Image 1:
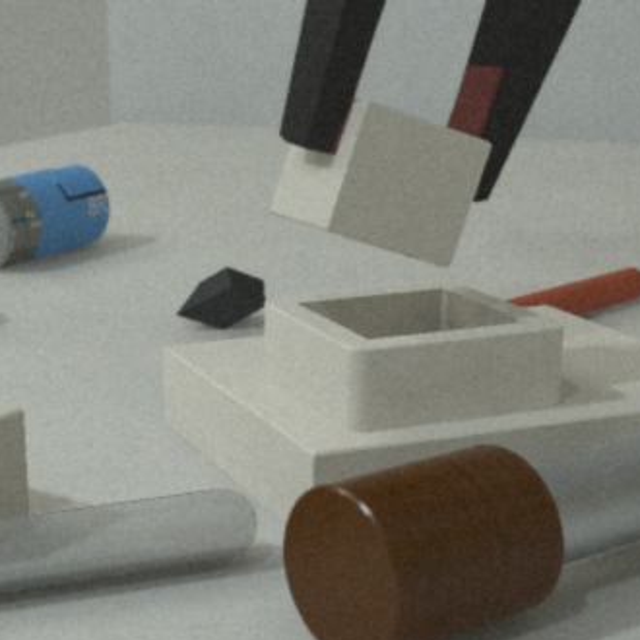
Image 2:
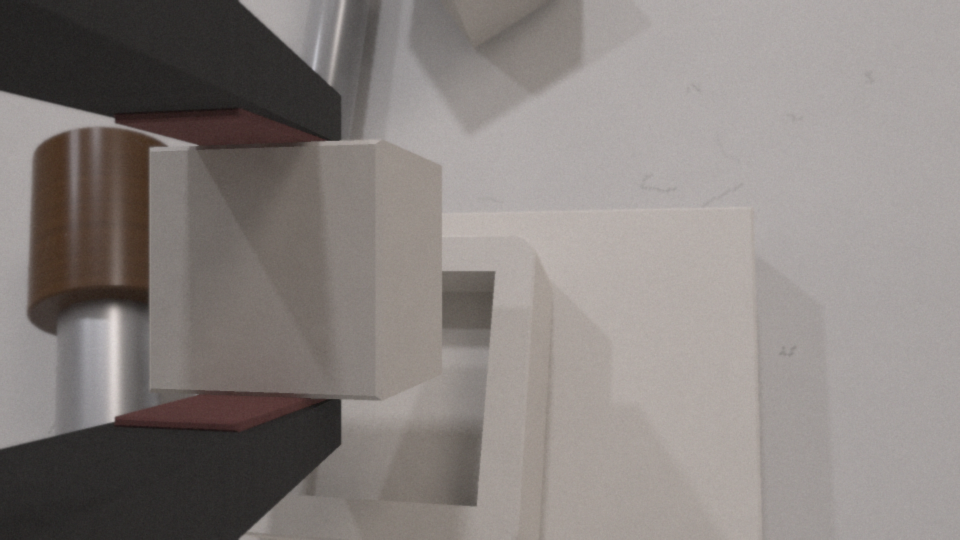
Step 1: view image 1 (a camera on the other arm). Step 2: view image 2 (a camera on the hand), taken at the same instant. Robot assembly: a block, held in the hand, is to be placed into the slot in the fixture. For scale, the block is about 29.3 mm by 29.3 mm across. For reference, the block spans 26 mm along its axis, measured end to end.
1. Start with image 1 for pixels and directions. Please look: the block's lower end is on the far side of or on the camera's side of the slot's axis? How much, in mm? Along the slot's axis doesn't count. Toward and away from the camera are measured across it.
camera's side, 6 mm
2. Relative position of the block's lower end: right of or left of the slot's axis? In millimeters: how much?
left, 11 mm
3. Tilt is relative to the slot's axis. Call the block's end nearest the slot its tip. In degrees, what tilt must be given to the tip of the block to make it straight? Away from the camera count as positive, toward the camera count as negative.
+10.7°
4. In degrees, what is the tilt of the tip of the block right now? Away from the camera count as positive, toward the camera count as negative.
-10.7°
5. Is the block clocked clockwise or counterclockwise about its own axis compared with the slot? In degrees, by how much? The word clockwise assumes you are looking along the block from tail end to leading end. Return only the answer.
0.0°
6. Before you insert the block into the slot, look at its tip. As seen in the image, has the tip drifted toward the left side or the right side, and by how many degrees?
The left side, 17.1 degrees
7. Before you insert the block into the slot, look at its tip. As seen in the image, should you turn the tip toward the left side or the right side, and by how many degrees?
The right side, 17.1 degrees
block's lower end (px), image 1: [356, 240]
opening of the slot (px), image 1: [407, 312]
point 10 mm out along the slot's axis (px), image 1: [409, 266]
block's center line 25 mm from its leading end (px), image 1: [395, 124]
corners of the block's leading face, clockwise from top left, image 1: [272, 214], [382, 248], [445, 268], [327, 231]
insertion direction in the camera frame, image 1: [0.03, 0.95, 0.32]
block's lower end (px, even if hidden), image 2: [345, 269]
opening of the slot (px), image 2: [374, 380]
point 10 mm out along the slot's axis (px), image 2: [350, 364]
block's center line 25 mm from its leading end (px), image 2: [265, 269]
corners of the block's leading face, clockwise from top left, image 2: [256, 175], [439, 170], [439, 369], [256, 364]
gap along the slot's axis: 17 mm
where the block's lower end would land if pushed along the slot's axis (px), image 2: [383, 305]
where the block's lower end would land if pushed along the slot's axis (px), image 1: [355, 317]
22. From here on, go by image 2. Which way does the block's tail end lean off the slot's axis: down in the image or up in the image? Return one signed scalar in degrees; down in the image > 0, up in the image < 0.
20.1
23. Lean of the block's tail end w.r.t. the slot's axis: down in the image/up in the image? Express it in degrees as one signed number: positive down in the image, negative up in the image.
20.1
